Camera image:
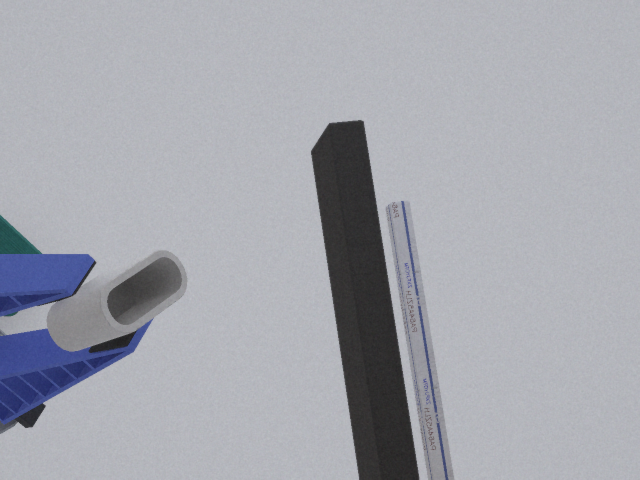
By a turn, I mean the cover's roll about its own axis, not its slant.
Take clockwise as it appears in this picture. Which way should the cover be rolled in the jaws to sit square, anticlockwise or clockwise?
anticlockwise

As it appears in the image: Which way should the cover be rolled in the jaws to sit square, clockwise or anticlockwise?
anticlockwise

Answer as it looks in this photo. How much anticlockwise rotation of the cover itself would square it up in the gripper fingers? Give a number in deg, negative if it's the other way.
22

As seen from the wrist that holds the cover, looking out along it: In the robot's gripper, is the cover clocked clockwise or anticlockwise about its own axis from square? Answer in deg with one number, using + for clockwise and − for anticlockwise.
-22
